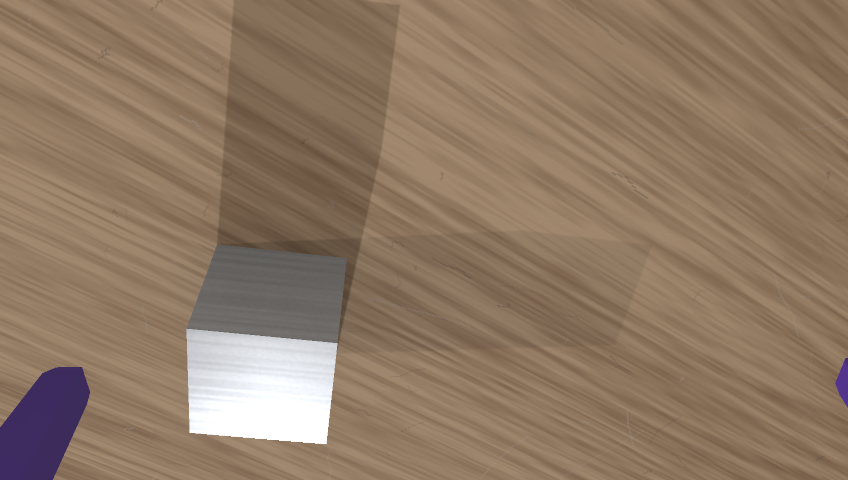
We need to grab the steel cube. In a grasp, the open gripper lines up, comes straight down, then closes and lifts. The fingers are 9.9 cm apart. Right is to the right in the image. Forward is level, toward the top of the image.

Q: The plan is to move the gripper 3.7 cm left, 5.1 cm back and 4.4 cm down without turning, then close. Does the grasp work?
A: No

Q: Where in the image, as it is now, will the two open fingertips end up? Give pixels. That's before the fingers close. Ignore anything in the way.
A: (41, 412) and (504, 406)

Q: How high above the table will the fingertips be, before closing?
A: 1.7 cm
